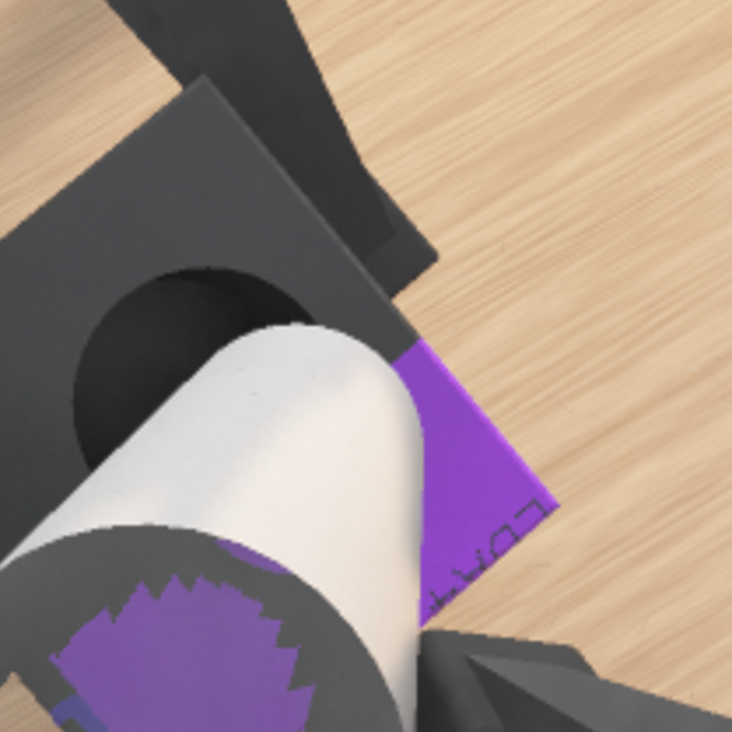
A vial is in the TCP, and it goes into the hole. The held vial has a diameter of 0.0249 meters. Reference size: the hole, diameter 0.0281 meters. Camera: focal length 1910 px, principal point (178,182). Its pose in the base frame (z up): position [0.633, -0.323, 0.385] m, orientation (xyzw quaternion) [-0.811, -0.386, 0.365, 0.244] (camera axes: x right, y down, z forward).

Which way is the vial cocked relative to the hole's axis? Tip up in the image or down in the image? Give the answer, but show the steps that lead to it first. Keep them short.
Tip at (298,448)
50 mm back along its center line: (250,555)
If it were straight, that would be at (397,489)
The difference has a component of 67.1 px down in the image
At about 13.69 px/mm, that's 67.1 / 13.69 = 4.9 mm
Its rear end leans asin(4.9 / 50) = 6° that way, so its tip points up in the image
So: Up
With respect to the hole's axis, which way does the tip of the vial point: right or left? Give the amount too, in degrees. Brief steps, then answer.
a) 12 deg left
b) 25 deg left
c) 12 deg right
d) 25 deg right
Tip at (298,448)
50 mm back along its center line: (250,555)
If it were straight, that would be at (397,489)
The difference has a component of 144.5 px left
At about 13.41 px/mm, that's 144.5 / 13.41 = 10.8 mm
Its rear end leans asin(10.8 / 50) = 12° that way, so its tip points right
So: c
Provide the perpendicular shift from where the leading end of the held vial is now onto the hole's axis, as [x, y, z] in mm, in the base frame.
[-5.2, -4.2, 6.5]
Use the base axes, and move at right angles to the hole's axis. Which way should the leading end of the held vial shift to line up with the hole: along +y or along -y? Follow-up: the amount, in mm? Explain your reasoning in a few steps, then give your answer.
Move right ≈ -8.2 mm, along [0.37, 0.81, -0.46]
Move down in the image ≈ -4.3 mm, along [0.51, -0.59, -0.63]
y: -8.2 × 0.81 + -4.3 × -0.59 = -4.1 mm
So: 4.1 mm -y
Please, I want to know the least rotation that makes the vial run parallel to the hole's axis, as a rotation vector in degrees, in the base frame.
[-8, 3, 10]
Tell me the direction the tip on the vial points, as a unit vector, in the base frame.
[-0.73, 0.23, -0.65]
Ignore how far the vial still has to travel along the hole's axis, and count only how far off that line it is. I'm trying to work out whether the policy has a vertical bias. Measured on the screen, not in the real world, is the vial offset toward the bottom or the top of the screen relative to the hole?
Bottom
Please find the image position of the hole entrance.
(208,402)
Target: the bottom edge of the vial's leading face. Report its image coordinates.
(299,559)
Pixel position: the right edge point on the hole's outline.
(341,402)
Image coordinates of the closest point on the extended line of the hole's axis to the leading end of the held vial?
(216,405)
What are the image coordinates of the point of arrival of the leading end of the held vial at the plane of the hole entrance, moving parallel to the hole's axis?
(287,443)
